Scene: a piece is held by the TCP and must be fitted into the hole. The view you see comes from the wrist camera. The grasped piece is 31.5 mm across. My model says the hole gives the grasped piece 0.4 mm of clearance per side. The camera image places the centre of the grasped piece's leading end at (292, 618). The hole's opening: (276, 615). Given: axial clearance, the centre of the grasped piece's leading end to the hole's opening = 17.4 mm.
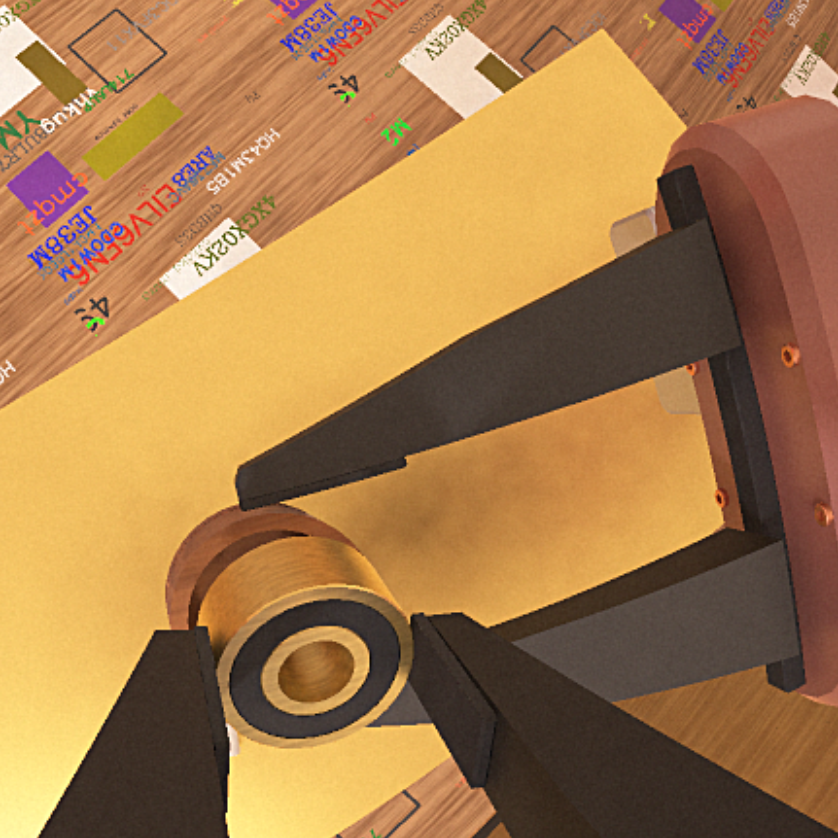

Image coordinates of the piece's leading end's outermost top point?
(301, 536)
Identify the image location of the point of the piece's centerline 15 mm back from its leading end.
(315, 669)
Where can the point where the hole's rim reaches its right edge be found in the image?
(362, 610)
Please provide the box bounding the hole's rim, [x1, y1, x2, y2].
[188, 530, 361, 696]
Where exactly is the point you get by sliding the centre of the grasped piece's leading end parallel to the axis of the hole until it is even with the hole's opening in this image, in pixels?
(275, 598)
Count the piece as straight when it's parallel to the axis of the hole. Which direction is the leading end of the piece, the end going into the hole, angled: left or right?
left
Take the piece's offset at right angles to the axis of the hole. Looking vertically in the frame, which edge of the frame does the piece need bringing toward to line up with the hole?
The bottom edge
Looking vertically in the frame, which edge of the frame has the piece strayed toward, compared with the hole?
The top edge
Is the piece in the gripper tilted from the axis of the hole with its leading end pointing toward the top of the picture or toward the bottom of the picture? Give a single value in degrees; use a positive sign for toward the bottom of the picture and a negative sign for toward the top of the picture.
-20.2
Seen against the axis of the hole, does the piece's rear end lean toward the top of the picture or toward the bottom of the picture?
Down
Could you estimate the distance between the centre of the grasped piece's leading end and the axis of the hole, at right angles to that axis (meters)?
0.0032 m
